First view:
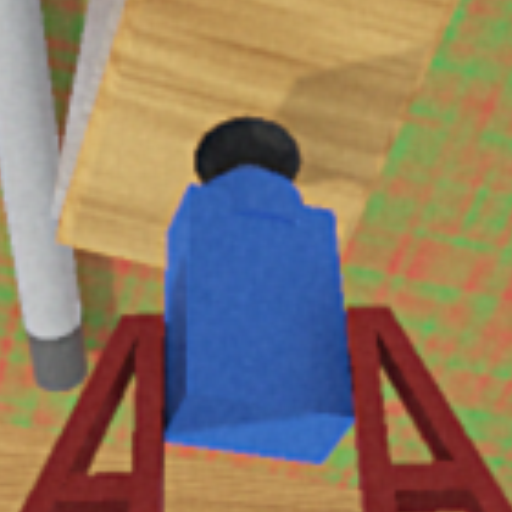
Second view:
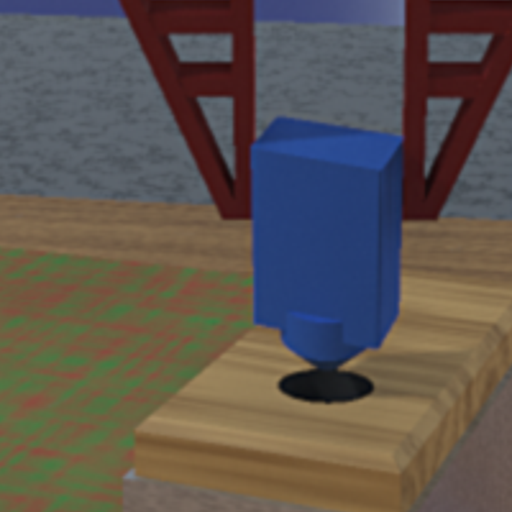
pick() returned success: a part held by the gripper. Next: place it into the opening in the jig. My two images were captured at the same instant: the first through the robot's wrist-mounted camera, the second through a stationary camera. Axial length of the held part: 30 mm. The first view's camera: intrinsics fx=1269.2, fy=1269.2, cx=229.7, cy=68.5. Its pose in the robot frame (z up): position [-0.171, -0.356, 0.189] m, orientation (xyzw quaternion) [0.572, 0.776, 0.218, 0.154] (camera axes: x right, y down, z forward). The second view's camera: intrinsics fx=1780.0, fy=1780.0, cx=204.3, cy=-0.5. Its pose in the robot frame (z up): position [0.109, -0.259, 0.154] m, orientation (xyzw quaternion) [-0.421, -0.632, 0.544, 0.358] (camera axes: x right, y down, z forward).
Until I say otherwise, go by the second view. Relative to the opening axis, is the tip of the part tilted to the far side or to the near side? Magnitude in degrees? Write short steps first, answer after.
If it were straight, the part would be seen about 70° from end-on
It's seen about 56° from end-on
Its tail end leans 70 - 56 = 14° to the near side, so its tip points to the far side
So: far side, 14°

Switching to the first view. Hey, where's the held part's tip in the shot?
(248, 179)

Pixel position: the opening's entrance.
(247, 161)

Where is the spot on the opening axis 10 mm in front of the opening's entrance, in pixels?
(249, 215)

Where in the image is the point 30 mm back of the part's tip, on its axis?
(257, 426)

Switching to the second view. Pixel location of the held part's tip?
(326, 358)

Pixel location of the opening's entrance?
(325, 385)

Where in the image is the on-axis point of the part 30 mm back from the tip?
(327, 144)

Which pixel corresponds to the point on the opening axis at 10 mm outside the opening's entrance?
(326, 308)

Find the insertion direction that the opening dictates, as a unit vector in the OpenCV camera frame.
[0.01, 0.99, 0.15]

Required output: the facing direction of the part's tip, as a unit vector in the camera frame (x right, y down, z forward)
[0.02, 0.92, 0.38]

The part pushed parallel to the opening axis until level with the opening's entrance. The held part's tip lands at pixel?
(326, 385)

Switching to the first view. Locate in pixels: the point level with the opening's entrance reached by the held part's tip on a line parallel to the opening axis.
(247, 161)
